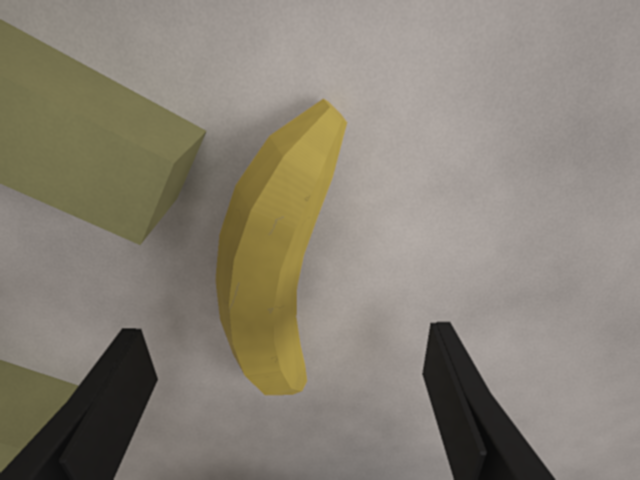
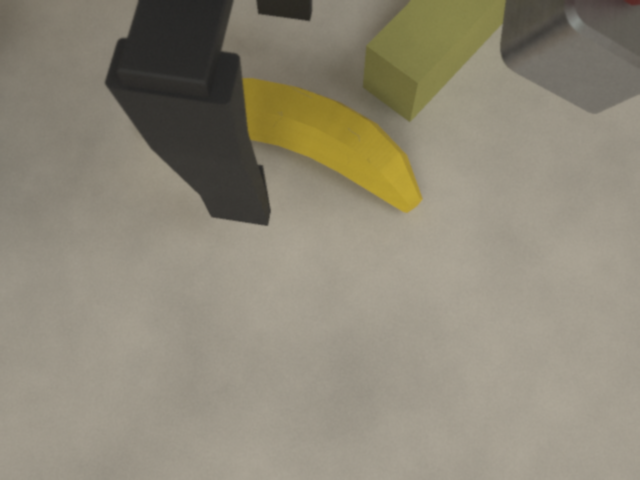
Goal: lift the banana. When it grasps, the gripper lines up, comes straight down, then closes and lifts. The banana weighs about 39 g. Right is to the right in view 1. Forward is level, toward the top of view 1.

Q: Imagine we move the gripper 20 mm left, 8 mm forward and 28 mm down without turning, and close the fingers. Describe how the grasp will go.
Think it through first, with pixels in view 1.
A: Open fingertips: [117, 275] and [348, 270]
Their height above the table: 8 mm
Way in: clear.
The fingers overlap it by 15 mm from their tips.
Width at the pads: 27 mm
Once gripped, the pads press on it head-on.
Weight: about 39 g
Center of mass: [269, 283], 4 mm horizontally from the middle of where it's gripped
The pads can hold that.
Answer: It's held firmly, and lifts cleanly.

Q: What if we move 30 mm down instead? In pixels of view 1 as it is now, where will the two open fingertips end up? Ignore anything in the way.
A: [183, 291] and [404, 286]

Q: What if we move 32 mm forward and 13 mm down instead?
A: [142, 231] and [430, 225]

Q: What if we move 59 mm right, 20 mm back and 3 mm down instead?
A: [355, 392] and [601, 387]
